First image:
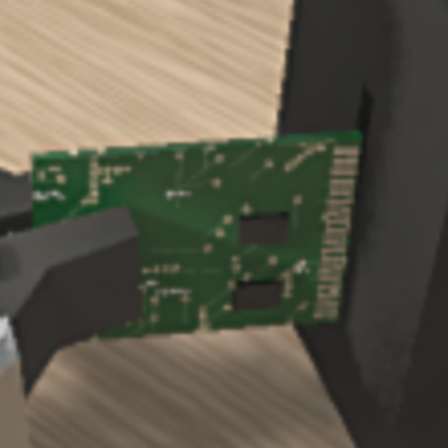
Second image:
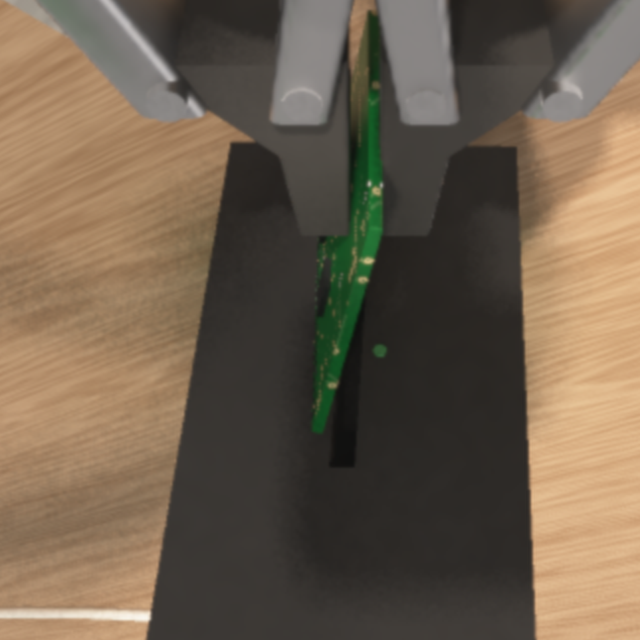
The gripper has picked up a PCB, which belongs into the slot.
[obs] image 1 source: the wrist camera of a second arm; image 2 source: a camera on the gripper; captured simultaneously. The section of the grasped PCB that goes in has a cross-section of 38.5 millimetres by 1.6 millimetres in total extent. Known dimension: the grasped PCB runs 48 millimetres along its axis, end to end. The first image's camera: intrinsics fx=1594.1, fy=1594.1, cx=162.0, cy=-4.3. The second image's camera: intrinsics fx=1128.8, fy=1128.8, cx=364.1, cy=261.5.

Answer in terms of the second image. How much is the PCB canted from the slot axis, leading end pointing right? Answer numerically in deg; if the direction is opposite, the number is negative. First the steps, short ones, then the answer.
Leading end at (319, 325)
30 mm back along its center line: (351, 202)
If it were straight, that would be at (306, 202)
The difference has a component of 44.5 px right
At about 7.31 px/mm, that's 44.5 / 7.31 = 6.1 mm
Its back end leans asin(6.1 / 30) = 12° that way, so its leading end points left
Answer: -12

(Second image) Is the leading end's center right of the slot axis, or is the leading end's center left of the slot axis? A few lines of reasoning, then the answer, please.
Leading end at (319, 325), slot at (350, 350)
Gap along the axis ≈ 2.1 mm
Pushed straight in, it lands at (320, 333)
Its miss has a component of 27.8 px left
Scale that way ≈ 6.32 px/mm
Offset = 27.8 / 6.32 = 4.4 mm
Answer: left

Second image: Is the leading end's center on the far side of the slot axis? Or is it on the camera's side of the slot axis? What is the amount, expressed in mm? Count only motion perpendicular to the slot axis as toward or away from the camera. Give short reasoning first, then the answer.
The second image: leading end at (319, 325), slot at (350, 350)
The first image: leading end at (348, 230), slot at (350, 190)
Let g be the gap along the axis, d the offset away from the second image's camera, and s the offset to the right in the second image
s ≈ -4.4 mm
In the second image it looks 4.3 mm out along the axis: 0.54 g + 0.84 d + 0.02 s = 4.3
In the first image it looks 1.7 mm out along the axis: 0.93 g + 0.25 d + 0.28 s = 1.7
Solving: g = 2.1 mm, d = 3.9 mm
Answer: far side, 3.9 mm

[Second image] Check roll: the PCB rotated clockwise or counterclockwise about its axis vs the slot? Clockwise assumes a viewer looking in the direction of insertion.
counterclockwise
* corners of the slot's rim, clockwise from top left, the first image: (363, 83), (374, 100), (339, 287), (329, 270)
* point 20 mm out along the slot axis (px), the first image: (229, 217)
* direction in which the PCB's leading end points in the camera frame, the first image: [0.99, -0.05, 0.13]
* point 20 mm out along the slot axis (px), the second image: (344, 274)
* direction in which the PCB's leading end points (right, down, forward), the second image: [-0.17, 0.61, 0.78]
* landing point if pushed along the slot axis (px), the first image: (361, 227)
